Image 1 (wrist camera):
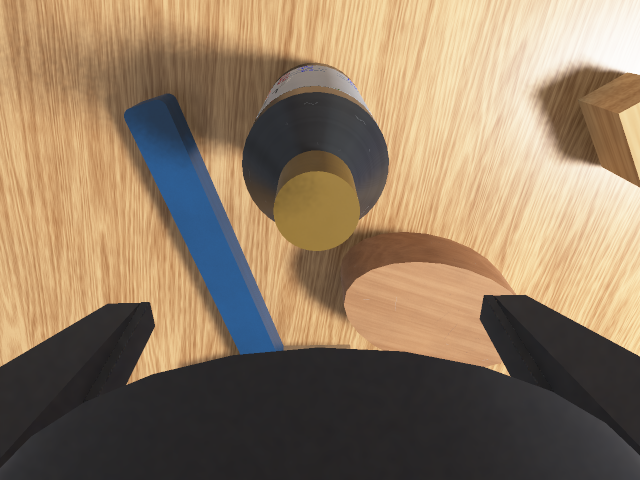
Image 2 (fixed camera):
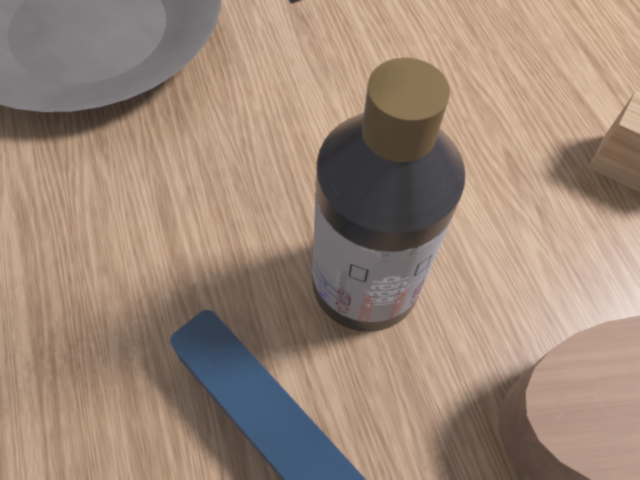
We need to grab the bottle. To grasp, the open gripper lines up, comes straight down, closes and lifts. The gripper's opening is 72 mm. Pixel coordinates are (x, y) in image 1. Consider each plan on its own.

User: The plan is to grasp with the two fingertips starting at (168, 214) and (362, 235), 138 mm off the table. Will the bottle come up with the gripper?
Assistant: No

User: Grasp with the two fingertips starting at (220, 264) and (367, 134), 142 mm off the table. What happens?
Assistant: It's held firmly, and lifts cleanly.

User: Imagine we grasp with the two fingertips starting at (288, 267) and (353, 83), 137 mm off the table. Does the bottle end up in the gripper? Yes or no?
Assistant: Yes

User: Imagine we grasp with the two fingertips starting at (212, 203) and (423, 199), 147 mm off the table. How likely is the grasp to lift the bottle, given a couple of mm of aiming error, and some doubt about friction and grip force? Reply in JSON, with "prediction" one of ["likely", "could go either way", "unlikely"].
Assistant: {"prediction": "likely"}

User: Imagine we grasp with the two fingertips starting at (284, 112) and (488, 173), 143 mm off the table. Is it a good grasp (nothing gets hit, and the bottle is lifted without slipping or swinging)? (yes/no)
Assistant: no

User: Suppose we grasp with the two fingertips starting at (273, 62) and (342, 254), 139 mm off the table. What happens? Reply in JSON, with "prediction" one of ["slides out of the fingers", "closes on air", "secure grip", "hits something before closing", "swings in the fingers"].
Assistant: {"prediction": "secure grip"}
